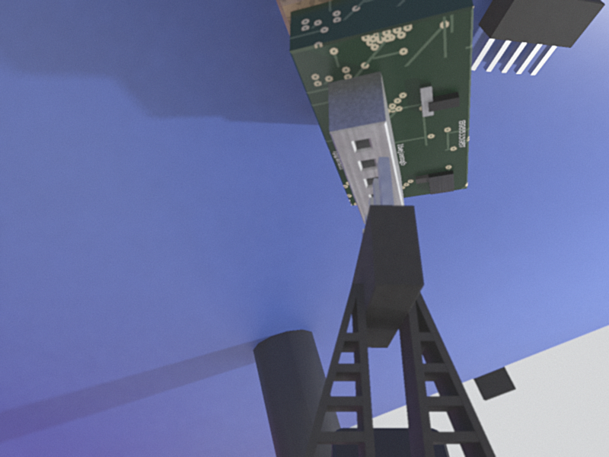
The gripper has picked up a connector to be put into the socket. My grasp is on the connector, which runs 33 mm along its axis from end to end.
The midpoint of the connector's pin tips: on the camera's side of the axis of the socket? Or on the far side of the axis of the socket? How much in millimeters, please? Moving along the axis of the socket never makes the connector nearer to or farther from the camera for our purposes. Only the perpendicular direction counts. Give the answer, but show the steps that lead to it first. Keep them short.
Leading end at [373, 199], socket at [373, 182]
Gap along the axis ≈ 6.4 mm
Pushed straight in, it lands at [372, 179]
Its miss has a component of 3.0 px towards the camera
Scale that way ≈ 2.12 px/mm
Offset = 3.0 / 2.12 = 1.4 mm
Answer: camera's side, 1.4 mm
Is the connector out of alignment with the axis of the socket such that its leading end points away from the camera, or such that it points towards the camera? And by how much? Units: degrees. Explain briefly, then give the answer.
Leading end at [373, 199]
30 mm back along its center line: [382, 310]
If it were straight, that would be at [382, 312]
The difference has a component of 1.4 px towards the camera
At about 1.38 px/mm, that's 1.4 / 1.38 = 1.0 mm
Its back end leans asin(1.0 / 30) = 2° that way, so its leading end points away from the camera
Answer: away, 2 degrees
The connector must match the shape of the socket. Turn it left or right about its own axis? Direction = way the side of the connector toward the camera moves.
left
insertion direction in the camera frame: [0.00, -0.88, 0.48]
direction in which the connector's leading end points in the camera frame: [0.02, -0.86, 0.51]
